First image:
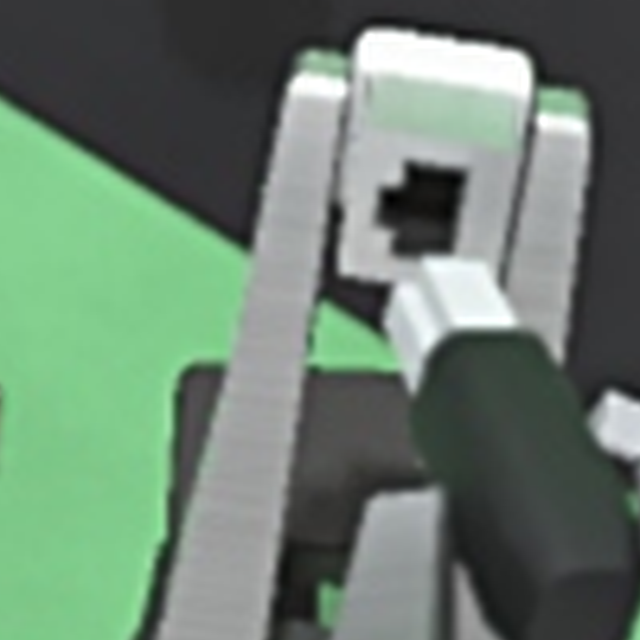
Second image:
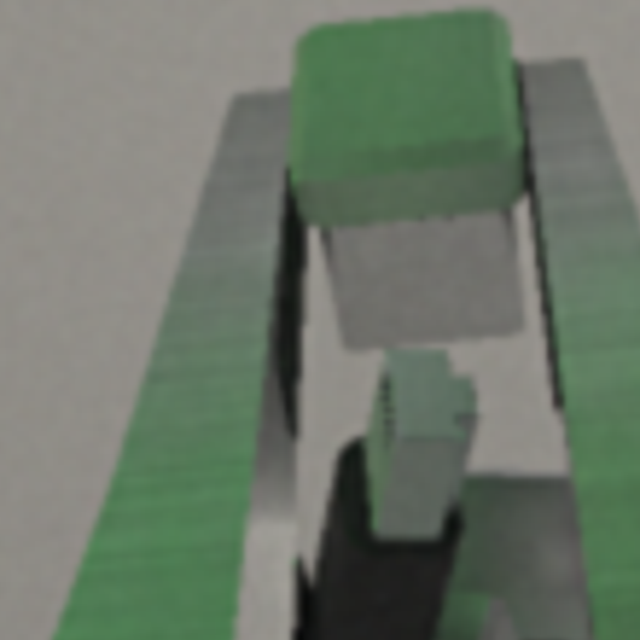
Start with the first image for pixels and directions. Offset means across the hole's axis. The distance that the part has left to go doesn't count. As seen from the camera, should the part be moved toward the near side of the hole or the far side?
near

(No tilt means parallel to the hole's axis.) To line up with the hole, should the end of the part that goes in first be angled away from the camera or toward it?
away

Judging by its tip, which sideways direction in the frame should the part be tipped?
Right

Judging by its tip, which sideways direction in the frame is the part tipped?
Left

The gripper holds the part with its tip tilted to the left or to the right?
The tip is tilted to the left.

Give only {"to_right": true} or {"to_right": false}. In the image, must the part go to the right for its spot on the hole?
{"to_right": false}

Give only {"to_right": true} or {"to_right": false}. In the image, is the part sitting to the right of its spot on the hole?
{"to_right": true}
